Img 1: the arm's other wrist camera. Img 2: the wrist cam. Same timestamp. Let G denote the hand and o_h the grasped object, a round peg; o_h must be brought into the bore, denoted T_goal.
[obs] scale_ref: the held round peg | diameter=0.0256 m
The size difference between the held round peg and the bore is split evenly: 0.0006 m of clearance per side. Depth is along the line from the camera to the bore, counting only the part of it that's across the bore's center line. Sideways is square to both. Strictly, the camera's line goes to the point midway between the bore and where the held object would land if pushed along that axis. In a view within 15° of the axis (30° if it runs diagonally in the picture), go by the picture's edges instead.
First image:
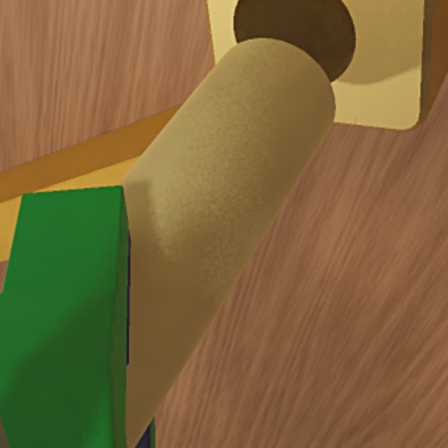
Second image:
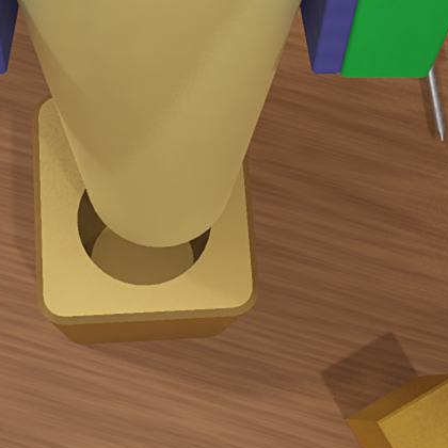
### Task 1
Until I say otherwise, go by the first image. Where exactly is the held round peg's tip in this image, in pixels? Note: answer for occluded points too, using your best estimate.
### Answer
(276, 93)
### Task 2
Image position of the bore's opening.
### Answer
(292, 33)
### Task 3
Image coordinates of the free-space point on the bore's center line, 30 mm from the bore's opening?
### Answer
(239, 113)
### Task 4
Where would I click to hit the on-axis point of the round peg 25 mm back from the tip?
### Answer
(226, 164)
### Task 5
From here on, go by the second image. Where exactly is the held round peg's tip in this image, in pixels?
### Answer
(159, 178)
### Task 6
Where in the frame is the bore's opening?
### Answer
(144, 219)
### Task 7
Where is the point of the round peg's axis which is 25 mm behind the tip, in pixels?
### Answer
(159, 130)
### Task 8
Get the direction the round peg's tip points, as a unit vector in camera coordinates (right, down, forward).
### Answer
[0.00, 0.17, 0.98]
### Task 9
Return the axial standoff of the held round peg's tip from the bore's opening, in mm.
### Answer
18.1
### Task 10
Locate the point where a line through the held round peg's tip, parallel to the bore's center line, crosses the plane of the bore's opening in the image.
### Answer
(156, 204)
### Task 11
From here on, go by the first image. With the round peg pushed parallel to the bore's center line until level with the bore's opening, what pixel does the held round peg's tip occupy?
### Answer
(306, 46)
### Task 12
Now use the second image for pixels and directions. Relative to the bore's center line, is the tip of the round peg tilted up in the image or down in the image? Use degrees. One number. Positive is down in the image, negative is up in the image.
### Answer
-1
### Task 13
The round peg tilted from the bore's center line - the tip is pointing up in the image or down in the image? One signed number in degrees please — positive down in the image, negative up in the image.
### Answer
-1
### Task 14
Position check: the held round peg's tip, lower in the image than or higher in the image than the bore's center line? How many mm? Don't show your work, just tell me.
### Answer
3.0 mm higher
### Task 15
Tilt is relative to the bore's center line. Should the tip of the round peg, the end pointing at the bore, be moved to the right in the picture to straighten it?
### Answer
No
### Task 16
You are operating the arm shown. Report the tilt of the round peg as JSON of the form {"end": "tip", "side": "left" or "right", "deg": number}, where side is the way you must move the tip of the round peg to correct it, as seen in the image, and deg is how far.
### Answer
{"end": "tip", "side": "left", "deg": 2}
